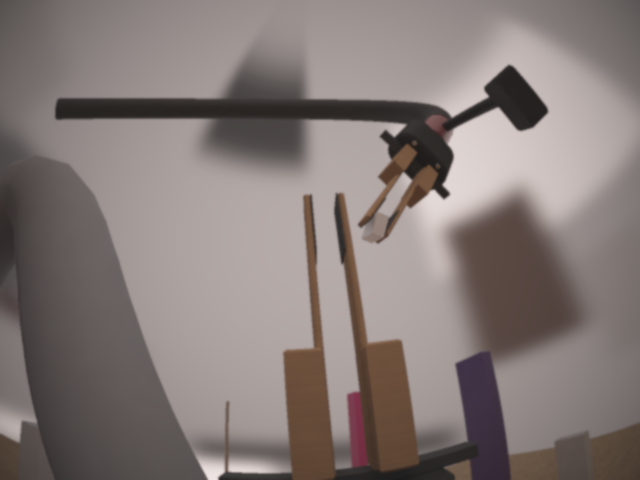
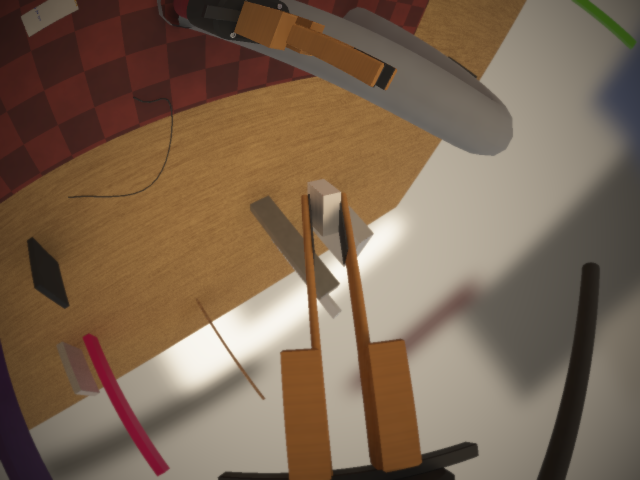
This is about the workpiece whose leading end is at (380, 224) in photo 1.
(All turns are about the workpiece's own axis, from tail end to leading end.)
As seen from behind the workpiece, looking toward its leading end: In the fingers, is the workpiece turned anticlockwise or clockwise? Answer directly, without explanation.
Clockwise

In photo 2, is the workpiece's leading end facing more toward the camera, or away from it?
Toward

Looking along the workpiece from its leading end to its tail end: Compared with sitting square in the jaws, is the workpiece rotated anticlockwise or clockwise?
Anticlockwise
